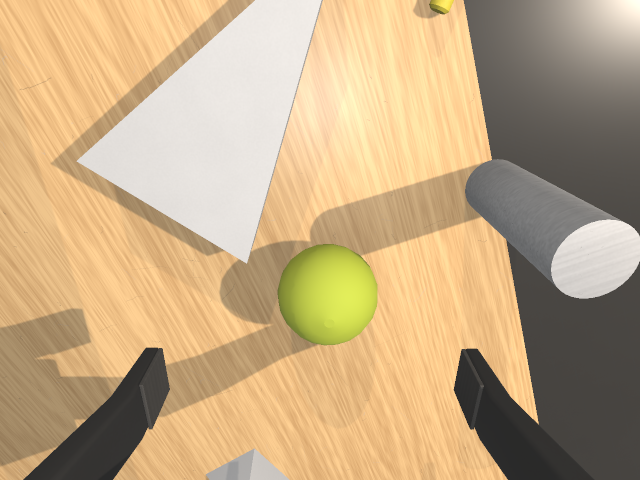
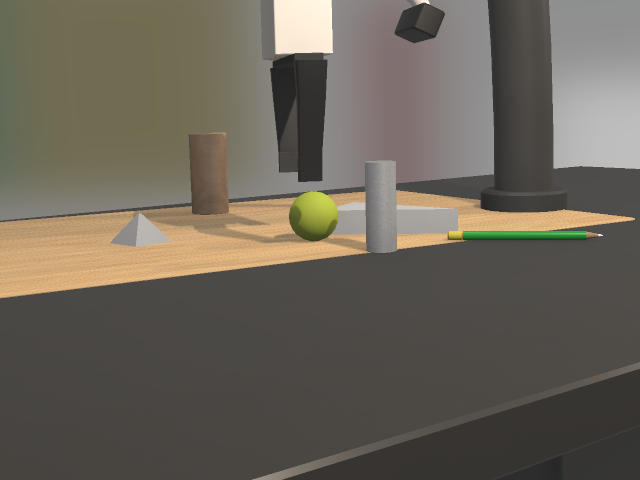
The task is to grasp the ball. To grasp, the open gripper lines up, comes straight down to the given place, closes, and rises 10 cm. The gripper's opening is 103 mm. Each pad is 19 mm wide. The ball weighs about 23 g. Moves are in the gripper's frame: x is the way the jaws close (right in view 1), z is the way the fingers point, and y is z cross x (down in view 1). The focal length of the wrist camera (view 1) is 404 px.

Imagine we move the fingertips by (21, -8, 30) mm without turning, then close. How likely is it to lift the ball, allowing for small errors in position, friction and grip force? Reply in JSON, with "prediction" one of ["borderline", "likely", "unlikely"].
{"prediction": "likely"}

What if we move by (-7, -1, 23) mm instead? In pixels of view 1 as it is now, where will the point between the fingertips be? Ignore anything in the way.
(295, 327)

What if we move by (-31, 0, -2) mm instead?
(224, 372)
